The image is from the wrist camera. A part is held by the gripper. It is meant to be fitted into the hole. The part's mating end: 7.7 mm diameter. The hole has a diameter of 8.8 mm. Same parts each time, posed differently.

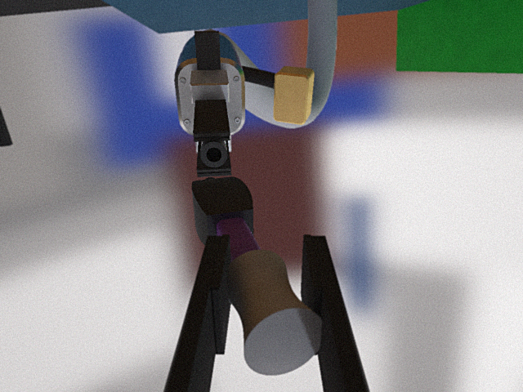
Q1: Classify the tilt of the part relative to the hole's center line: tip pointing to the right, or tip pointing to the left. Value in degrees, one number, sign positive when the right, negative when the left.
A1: -9.8
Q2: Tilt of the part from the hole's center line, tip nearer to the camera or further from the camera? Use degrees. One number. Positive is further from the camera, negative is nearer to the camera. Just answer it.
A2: 0.9
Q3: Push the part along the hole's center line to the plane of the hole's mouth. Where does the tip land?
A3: (210, 154)
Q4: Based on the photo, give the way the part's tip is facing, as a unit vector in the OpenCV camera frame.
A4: [-0.29, -0.39, 0.87]
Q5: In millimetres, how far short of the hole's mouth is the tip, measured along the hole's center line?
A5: 45.1 mm

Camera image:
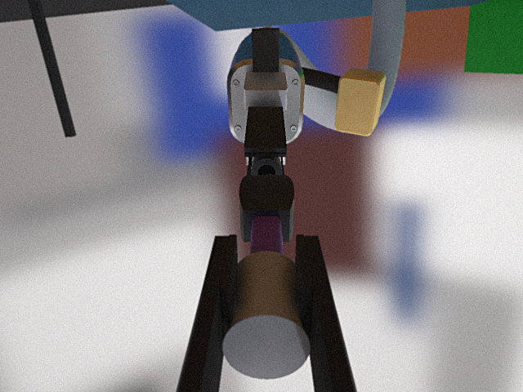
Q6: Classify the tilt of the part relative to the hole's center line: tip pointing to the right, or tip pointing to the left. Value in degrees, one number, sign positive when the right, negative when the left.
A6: 0.1
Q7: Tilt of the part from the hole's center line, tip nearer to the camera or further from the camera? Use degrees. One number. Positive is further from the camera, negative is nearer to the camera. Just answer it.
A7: 0.1
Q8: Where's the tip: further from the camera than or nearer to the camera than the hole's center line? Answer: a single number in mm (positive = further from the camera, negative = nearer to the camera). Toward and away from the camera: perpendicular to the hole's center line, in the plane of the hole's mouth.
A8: 0.0
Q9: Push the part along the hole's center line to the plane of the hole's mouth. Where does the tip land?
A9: (266, 173)
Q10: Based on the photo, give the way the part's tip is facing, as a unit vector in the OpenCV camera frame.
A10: [0.01, -0.41, 0.91]
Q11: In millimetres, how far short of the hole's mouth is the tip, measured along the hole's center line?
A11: 9.5 mm

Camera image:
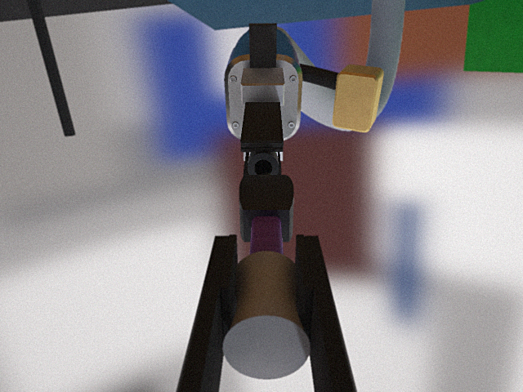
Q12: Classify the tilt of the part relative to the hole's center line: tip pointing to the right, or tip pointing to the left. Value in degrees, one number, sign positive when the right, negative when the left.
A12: 0.0
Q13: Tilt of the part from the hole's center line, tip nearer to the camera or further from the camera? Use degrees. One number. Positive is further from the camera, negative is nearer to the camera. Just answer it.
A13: 0.0
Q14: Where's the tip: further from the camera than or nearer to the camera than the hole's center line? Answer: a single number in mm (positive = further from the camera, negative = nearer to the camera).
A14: 2.5
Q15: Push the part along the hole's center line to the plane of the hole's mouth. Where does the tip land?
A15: (266, 172)
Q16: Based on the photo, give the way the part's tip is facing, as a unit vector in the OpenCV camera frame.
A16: [0.01, -0.42, 0.91]
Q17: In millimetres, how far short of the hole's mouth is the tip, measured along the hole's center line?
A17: 9.4 mm

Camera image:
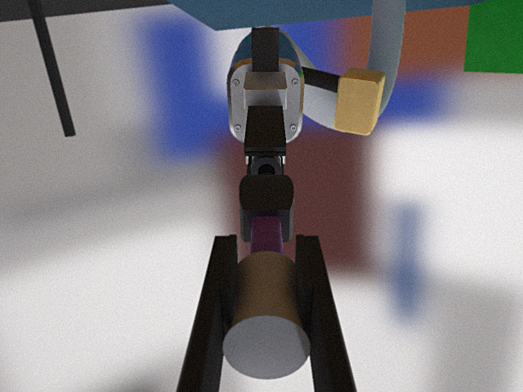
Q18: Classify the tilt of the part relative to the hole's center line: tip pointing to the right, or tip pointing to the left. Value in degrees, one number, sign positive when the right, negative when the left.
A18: 0.0
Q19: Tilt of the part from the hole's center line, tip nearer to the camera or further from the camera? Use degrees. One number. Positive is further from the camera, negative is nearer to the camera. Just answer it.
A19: 0.0
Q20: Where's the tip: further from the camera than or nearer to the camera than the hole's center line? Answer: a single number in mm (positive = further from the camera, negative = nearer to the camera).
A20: 0.0
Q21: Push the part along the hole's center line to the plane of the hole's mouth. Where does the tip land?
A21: (266, 172)
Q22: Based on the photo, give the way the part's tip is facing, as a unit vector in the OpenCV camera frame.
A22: [0.01, -0.42, 0.91]
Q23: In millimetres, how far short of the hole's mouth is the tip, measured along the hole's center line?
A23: 10.3 mm
